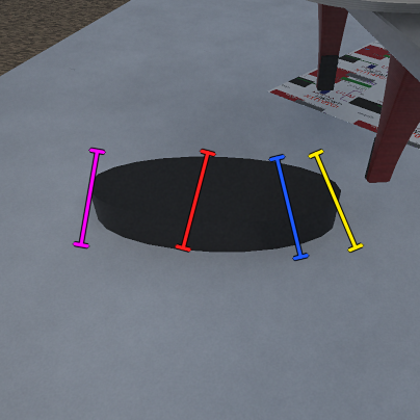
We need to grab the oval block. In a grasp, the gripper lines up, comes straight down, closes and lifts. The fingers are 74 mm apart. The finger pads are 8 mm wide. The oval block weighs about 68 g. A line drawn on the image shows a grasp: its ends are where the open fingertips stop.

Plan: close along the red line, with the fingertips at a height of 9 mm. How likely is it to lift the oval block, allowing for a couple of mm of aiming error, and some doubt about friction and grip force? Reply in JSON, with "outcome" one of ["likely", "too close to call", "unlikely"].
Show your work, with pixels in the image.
Open fingertips: (183, 248) and (207, 152)
Way in: clear.
The fingers overlap it by 8 mm from their tips.
Width at the pads: 49 mm
Once gripped, the pads press on it head-on.
Weight: about 68 g
Center of mass: (215, 201), 10 mm horizontally from the middle of where it's gripped
The pads can hold that.
Answer: {"outcome": "likely"}
